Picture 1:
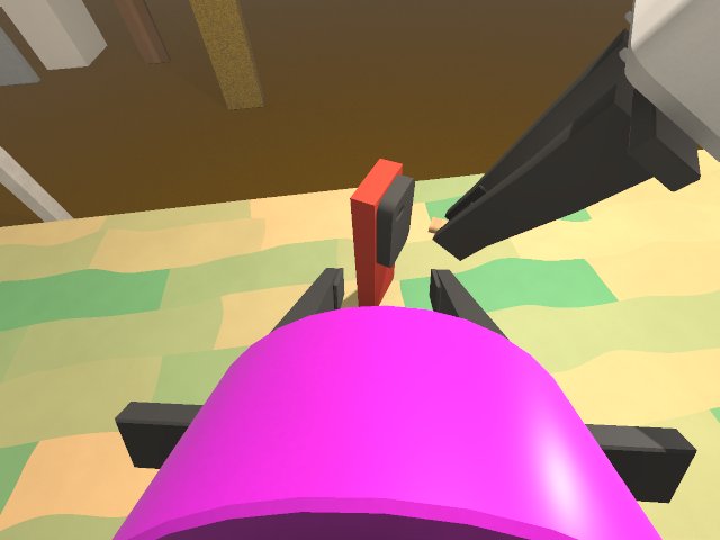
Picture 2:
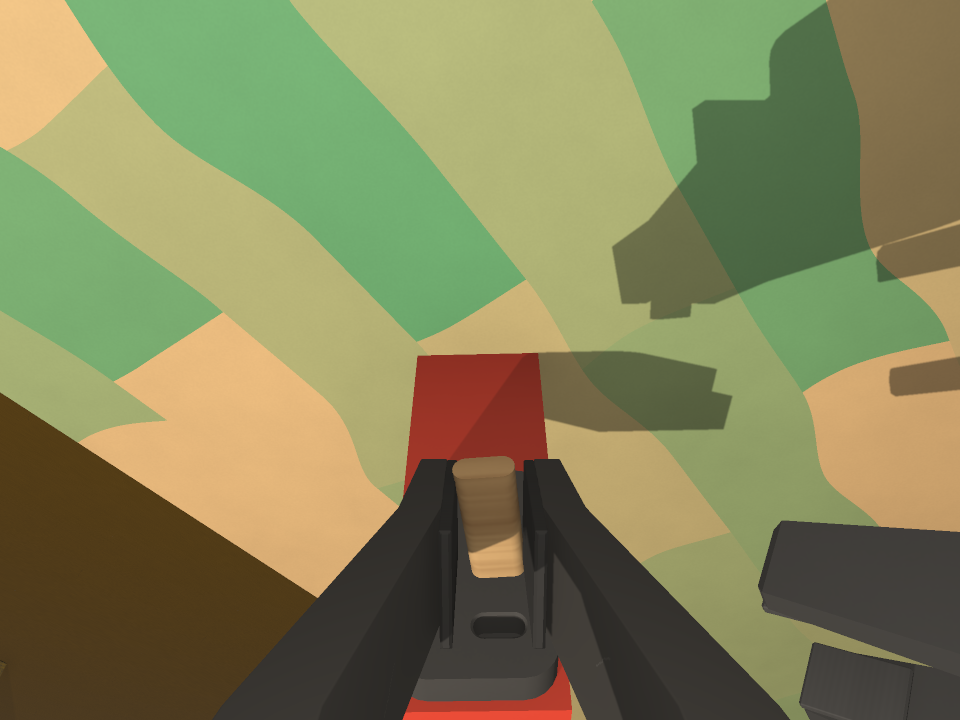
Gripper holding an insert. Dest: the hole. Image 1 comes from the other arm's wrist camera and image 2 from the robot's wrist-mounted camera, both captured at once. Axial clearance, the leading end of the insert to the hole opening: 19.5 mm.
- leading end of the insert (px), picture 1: [430, 224]
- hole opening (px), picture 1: [400, 212]
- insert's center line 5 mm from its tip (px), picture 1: [439, 226]
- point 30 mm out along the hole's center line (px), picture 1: [448, 226]
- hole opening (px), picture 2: [499, 625]
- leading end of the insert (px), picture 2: [498, 566]
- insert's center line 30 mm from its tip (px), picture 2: [484, 473]
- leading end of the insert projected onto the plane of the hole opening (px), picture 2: [499, 616]
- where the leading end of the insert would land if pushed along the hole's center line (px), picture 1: [400, 215]
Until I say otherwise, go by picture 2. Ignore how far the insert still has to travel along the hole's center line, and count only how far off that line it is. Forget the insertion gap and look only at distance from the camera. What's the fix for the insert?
Move it toward the camera.
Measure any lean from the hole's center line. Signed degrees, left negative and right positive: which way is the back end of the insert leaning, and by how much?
-4.3°
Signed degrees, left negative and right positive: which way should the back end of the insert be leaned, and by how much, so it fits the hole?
+4.3°
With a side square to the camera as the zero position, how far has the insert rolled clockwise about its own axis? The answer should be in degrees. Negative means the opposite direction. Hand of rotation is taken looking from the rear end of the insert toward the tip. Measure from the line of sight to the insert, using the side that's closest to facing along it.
+6.4
